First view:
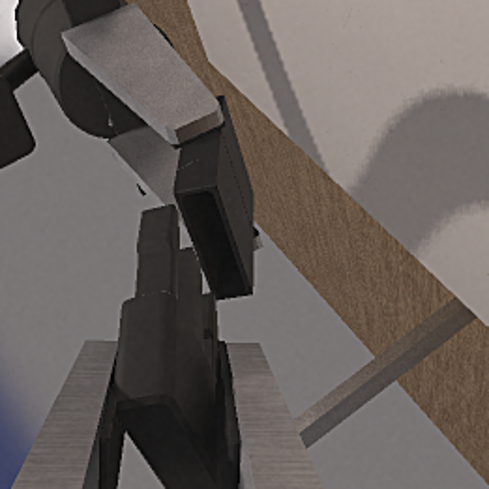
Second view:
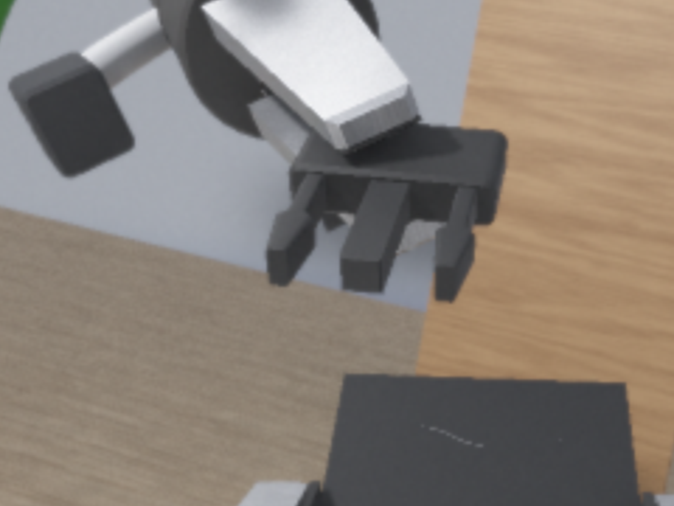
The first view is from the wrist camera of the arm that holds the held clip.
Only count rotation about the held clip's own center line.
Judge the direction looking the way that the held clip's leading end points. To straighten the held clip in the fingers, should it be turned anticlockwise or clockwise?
clockwise
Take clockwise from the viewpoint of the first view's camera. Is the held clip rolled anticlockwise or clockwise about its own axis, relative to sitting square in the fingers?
anticlockwise
